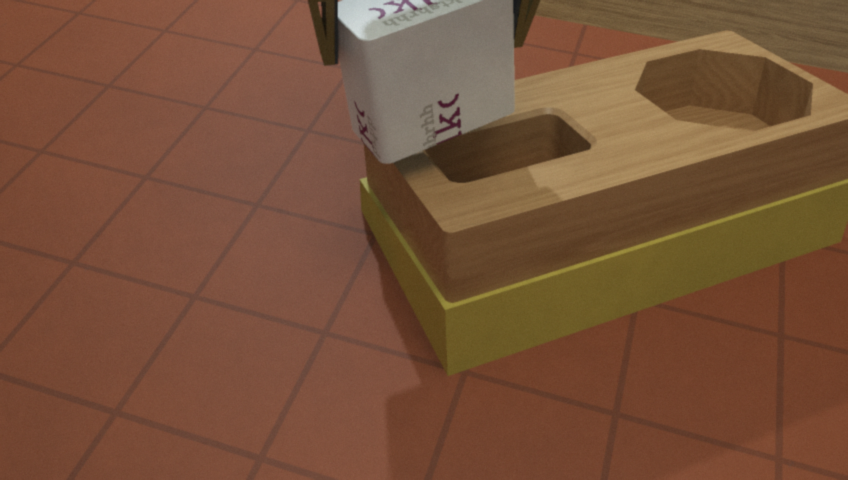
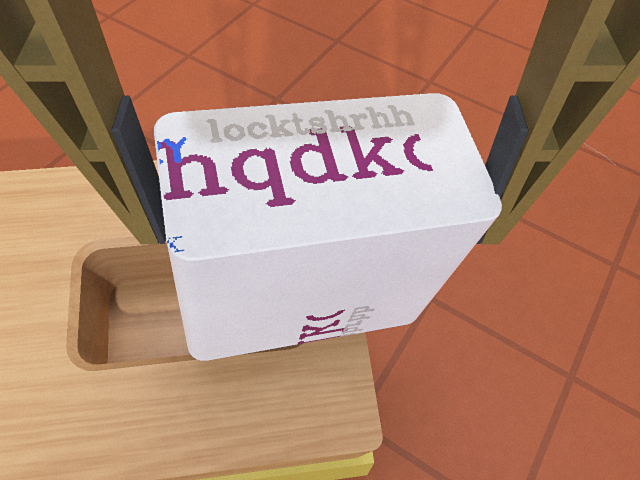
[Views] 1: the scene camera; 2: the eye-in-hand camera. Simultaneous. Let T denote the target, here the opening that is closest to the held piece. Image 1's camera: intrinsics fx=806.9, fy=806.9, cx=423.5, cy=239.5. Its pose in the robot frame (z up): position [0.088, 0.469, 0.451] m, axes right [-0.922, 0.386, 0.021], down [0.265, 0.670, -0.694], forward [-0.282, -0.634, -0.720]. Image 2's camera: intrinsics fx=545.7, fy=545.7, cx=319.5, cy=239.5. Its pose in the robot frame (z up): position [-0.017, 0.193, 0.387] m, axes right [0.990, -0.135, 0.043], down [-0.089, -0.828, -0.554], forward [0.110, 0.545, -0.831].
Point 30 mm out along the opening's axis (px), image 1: (509, 69)
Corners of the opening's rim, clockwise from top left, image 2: (80, 247), (295, 228), (309, 339), (73, 365)
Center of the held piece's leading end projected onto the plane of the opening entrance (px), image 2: (297, 304)
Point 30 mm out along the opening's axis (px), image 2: (171, 245)
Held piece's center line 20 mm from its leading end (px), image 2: (309, 246)
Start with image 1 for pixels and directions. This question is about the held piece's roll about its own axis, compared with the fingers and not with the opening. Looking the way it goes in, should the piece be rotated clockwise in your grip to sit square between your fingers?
Yes
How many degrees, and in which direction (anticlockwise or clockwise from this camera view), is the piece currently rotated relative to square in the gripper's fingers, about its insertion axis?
13°, anticlockwise
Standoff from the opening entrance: 14 mm
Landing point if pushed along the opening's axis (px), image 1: (434, 151)
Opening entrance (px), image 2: (192, 292)
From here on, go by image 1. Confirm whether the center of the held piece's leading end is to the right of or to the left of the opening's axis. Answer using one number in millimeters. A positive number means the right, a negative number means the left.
-27
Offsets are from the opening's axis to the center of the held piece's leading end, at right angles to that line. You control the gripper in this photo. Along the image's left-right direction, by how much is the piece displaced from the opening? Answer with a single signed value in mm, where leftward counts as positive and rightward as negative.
+27 mm
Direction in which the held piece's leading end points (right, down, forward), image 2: [-0.14, 0.49, 0.86]
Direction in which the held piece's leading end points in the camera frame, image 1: [0.09, 0.72, 0.69]
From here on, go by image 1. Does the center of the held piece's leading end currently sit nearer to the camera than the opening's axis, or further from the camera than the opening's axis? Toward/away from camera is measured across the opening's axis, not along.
Nearer
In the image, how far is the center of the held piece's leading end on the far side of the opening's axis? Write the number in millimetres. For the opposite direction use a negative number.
-6
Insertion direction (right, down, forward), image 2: [-0.06, 0.42, 0.91]
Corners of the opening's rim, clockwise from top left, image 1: (419, 140), (554, 107), (597, 144), (454, 182)
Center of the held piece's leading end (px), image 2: (298, 286)
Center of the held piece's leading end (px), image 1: (433, 119)
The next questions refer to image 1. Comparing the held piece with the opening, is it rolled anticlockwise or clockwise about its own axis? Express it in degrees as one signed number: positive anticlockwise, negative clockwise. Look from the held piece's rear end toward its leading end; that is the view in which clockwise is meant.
+6
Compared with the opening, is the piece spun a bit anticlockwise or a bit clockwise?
anticlockwise
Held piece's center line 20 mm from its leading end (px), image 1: (428, 71)
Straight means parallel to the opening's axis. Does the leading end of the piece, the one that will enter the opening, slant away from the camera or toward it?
away
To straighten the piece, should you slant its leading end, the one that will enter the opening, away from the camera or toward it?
toward
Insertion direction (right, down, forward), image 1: [0.04, 0.79, 0.61]
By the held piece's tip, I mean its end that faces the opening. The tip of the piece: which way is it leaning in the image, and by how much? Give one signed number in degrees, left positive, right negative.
-3°
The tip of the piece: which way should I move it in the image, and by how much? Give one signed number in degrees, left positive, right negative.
3°
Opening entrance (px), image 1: (507, 142)
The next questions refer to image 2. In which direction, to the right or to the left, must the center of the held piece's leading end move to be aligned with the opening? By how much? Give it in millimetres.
26 mm left
